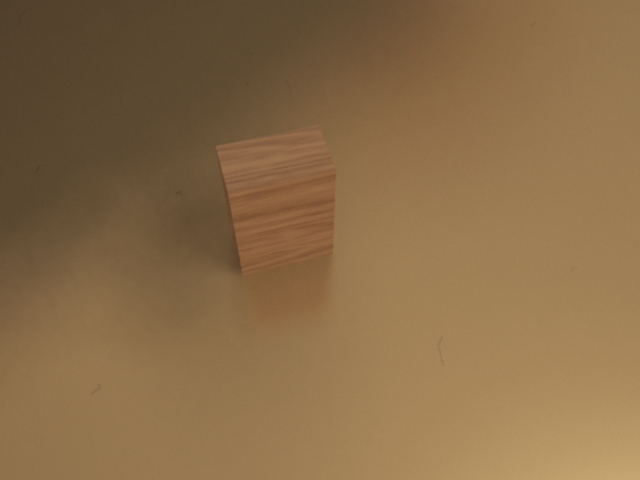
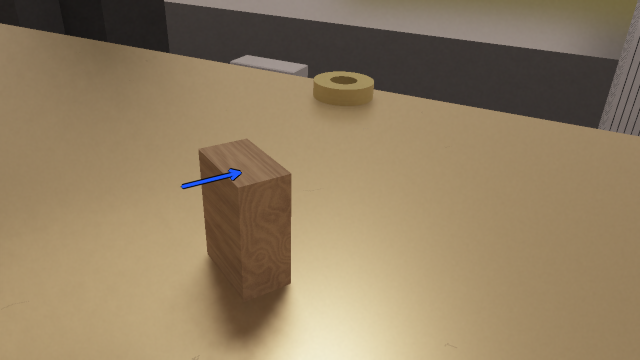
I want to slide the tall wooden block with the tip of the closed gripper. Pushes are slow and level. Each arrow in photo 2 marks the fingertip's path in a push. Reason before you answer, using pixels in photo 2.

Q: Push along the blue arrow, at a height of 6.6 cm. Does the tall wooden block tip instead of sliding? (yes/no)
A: Center of mass: (245, 217)
Path: (183, 186) to (239, 172)
The push is 6.6 cm up, and the edge of the base is 1.5 cm past the center of mass.
Tipping takes table friction over about 0.2, and most tables have more.
Answer: yes
